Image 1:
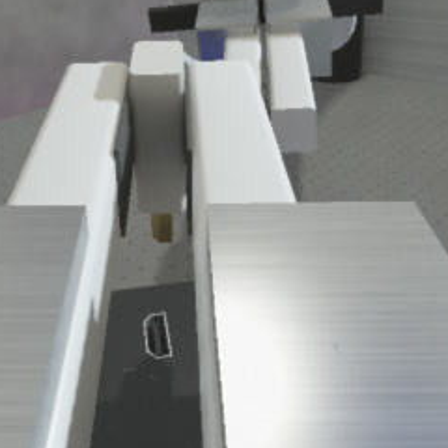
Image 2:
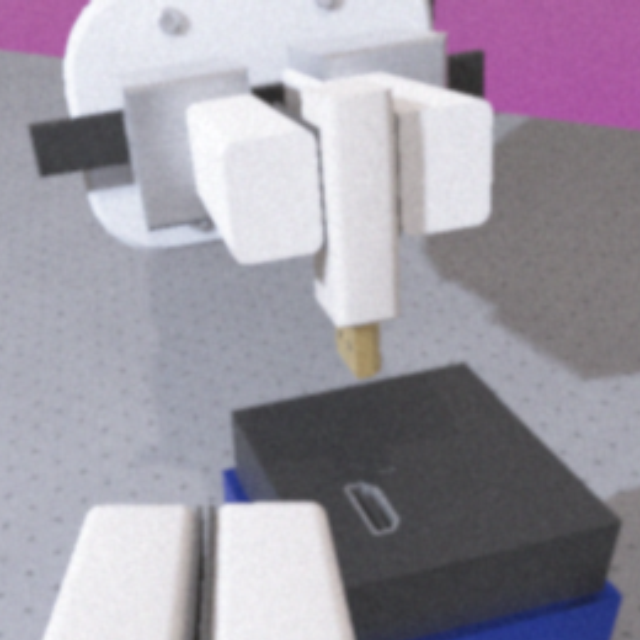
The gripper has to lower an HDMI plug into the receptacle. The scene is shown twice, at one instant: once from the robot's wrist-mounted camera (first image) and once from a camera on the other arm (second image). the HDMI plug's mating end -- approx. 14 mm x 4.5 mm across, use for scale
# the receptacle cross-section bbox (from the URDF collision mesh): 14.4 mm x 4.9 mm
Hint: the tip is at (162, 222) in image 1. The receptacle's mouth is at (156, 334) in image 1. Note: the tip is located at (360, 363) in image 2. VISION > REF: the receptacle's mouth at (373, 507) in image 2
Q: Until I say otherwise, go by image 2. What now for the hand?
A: Tilt the HDMI plug's tail end 5° right and 8° closer to the camera, pivoting on its tip. Turn it 8° counterclockwise, as seen from its tail end. Shift the HDMI plug 3 mm right and 1 mm farther from the camera. Then slide it straight in.
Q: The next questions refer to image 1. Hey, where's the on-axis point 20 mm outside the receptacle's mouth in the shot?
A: (150, 264)
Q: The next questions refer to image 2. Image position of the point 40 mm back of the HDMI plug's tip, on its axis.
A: (345, 88)
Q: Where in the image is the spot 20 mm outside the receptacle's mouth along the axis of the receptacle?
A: (377, 413)
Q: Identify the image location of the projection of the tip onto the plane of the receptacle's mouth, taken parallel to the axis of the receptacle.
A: (355, 511)
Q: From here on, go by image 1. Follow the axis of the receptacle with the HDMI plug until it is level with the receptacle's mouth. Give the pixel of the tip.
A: (170, 333)
